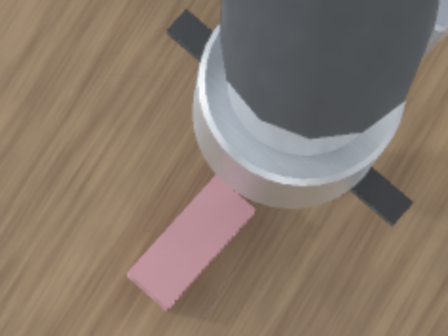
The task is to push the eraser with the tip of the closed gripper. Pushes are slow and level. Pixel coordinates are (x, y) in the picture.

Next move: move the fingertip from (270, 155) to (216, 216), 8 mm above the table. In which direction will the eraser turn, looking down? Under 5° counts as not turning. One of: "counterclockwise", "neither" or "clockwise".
neither
